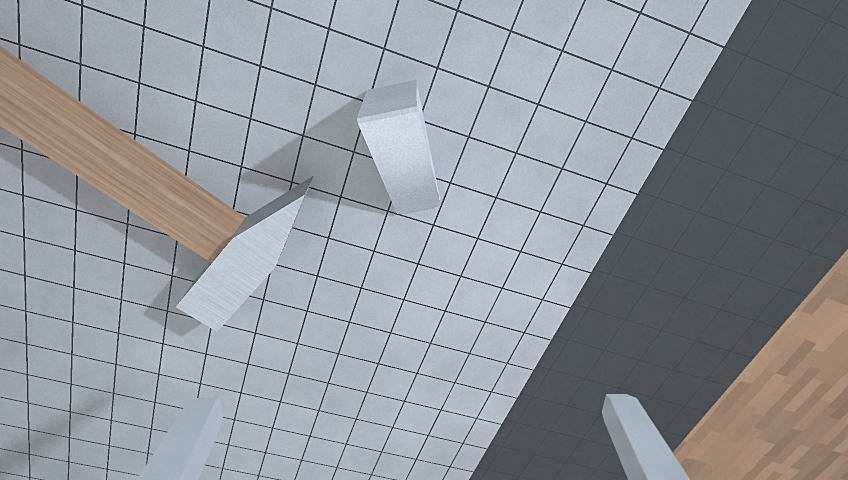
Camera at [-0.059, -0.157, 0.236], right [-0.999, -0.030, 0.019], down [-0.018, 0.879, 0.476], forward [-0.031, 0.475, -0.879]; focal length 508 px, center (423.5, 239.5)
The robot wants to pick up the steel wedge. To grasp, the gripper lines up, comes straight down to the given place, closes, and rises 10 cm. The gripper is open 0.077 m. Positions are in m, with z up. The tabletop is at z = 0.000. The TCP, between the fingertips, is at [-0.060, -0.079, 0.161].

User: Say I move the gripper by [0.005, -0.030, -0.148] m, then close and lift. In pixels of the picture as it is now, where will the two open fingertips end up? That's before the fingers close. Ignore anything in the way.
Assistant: [312, 92] and [492, 93]

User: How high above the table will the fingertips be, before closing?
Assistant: 0.013 m

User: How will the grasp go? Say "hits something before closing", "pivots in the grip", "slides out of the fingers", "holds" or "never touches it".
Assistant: holds
